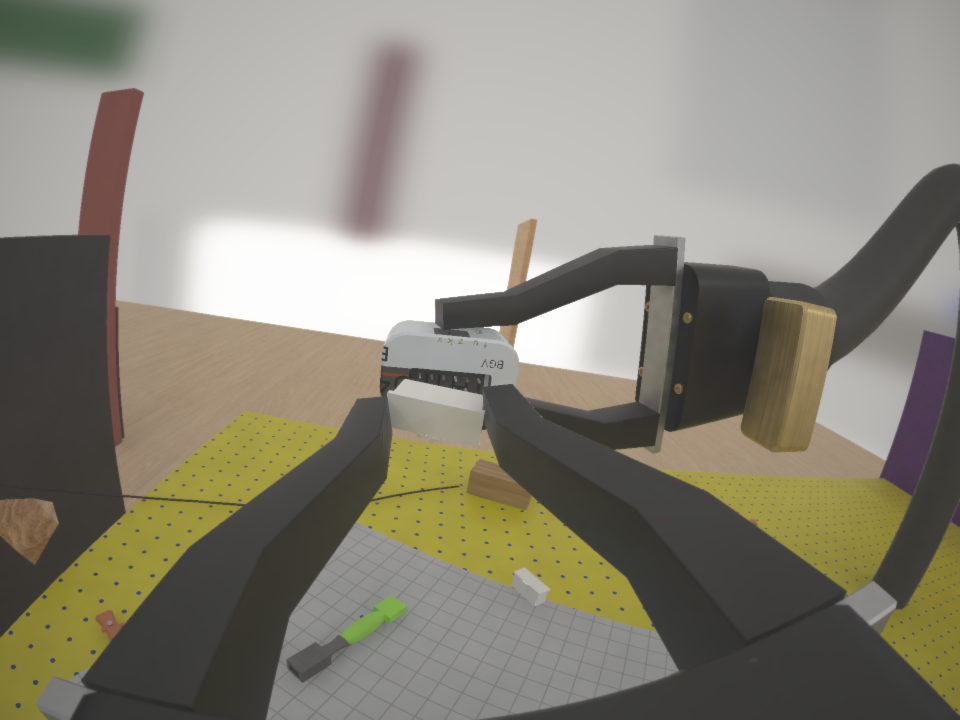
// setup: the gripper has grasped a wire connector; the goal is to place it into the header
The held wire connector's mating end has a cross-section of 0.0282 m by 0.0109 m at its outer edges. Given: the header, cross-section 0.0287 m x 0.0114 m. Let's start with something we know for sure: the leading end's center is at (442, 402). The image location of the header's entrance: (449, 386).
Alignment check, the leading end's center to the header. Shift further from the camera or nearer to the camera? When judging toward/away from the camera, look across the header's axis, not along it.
nearer
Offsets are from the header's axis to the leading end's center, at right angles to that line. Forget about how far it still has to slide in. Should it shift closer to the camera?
Yes
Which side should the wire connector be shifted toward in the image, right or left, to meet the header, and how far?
Right, 3.1 mm
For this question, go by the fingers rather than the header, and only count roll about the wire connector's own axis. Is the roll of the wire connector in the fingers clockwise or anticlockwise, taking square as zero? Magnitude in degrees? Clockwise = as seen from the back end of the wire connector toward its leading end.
clockwise, 13 degrees
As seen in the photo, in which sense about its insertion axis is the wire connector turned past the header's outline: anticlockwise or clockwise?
clockwise
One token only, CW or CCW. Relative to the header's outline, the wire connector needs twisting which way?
CCW
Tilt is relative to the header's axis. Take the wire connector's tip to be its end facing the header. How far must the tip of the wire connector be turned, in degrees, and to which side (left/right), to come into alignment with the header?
16 degrees, left
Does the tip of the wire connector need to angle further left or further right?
Further left
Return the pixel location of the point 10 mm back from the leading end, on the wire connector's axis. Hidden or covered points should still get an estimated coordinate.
(435, 414)
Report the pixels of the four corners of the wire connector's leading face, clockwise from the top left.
(403, 378), (487, 395), (482, 425), (400, 408)
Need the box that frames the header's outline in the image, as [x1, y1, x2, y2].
[407, 367, 492, 405]
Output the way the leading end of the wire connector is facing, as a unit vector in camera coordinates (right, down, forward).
[0.14, -0.30, 0.94]
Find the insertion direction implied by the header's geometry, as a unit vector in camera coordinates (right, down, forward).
[-0.13, -0.25, 0.96]
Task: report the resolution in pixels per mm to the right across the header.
2.9
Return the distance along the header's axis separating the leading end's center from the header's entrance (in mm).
10.4 mm
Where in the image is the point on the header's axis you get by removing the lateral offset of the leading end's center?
(451, 396)
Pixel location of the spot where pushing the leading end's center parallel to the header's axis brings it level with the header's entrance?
(441, 391)
